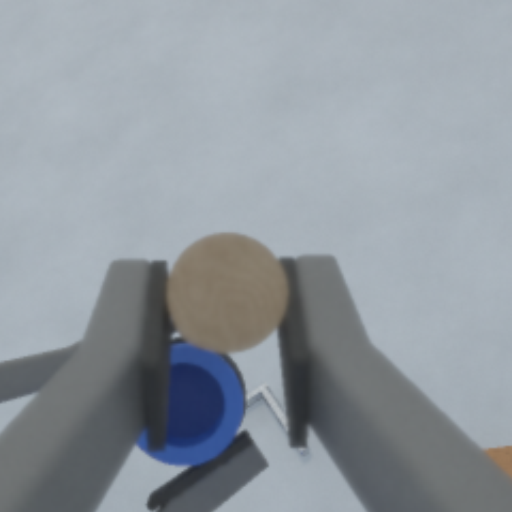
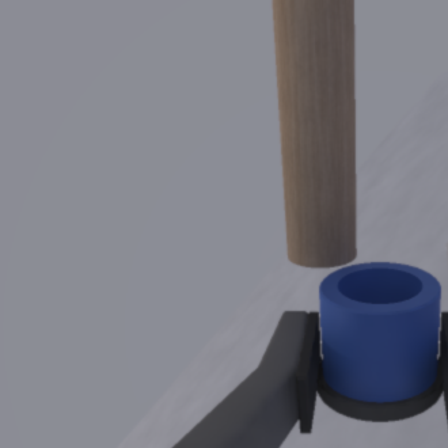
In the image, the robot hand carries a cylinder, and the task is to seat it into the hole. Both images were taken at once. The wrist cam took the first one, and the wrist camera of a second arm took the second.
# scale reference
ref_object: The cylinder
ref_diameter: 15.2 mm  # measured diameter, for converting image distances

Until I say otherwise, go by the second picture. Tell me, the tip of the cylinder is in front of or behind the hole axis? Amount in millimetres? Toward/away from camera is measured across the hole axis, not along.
behind, 15.5 mm
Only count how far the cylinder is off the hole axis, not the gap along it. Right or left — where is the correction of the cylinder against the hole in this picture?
Right
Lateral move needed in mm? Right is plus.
12.0 mm
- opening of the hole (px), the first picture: (182, 405)
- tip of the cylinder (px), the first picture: (208, 311)
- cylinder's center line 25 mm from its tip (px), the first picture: (213, 307)
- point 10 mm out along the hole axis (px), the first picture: (181, 408)
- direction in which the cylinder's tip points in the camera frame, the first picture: [-0.06, 0.04, 1.00]
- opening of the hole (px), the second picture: (380, 285)
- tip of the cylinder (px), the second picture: (322, 255)
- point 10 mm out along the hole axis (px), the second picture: (380, 238)
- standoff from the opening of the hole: 0.3 mm
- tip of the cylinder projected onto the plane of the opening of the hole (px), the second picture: (322, 256)
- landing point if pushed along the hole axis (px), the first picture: (208, 311)
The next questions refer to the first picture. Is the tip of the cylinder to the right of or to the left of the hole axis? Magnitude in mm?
right, 5.2 mm
